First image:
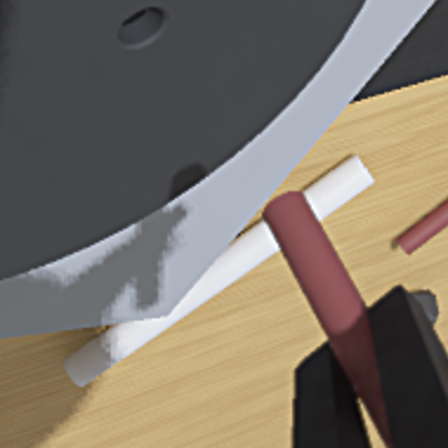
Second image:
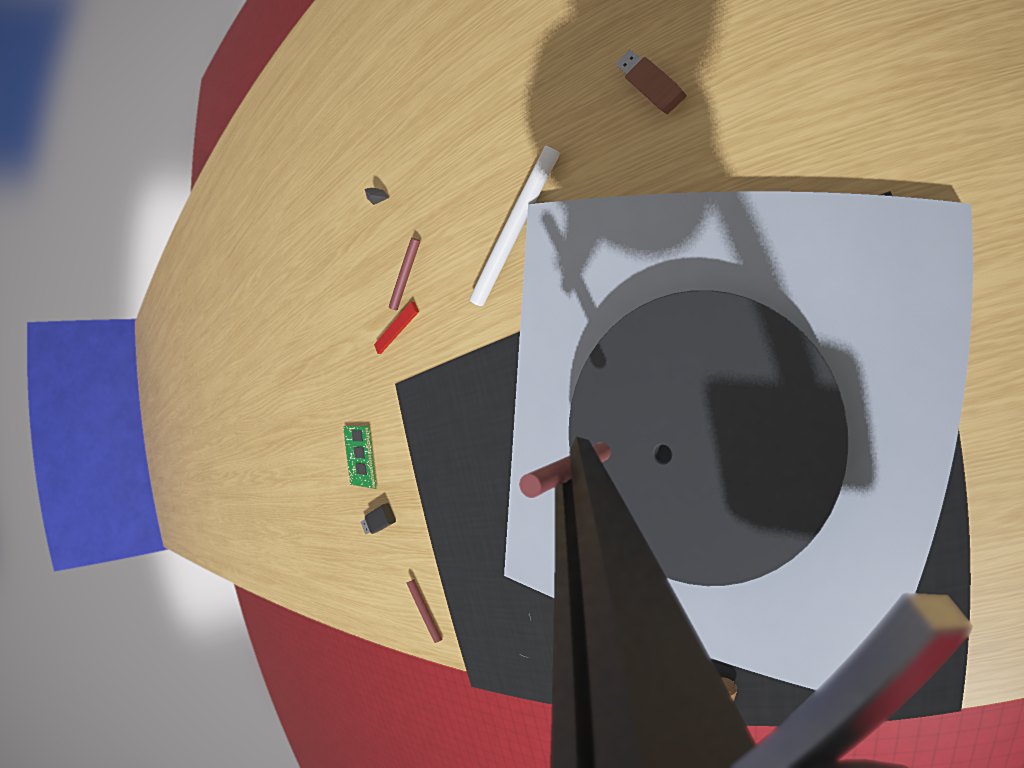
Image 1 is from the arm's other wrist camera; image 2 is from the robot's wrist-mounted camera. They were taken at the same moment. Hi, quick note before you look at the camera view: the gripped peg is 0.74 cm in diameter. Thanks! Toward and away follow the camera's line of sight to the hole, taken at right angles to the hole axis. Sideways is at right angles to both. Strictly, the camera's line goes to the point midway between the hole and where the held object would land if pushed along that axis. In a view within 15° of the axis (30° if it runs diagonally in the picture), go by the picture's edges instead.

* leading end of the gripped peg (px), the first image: (283, 205)
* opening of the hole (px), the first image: (142, 28)
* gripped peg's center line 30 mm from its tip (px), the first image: (371, 367)
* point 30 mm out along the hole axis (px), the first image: (234, 171)
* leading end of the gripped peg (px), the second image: (601, 451)
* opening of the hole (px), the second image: (662, 454)
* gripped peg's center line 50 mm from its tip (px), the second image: (536, 482)
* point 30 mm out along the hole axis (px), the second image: (632, 468)
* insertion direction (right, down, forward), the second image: [0.63, -0.06, 0.77]
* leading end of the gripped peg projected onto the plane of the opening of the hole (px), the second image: (638, 438)
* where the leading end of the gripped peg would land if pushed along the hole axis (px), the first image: (184, 54)
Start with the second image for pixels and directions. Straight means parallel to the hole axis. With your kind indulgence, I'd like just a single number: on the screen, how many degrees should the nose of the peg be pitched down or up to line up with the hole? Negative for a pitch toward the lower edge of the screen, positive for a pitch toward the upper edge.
-3°
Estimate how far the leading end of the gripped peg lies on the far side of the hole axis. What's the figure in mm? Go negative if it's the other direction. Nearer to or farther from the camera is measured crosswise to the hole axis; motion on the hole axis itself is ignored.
+8
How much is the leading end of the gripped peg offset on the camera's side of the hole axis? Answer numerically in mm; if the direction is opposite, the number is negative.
-8
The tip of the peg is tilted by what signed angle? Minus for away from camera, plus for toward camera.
-6°
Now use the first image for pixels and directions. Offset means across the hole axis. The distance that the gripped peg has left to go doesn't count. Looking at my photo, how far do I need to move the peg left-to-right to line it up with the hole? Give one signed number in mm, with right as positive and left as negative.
-3 mm
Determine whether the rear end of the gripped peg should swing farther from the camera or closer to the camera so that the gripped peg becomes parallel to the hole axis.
farther
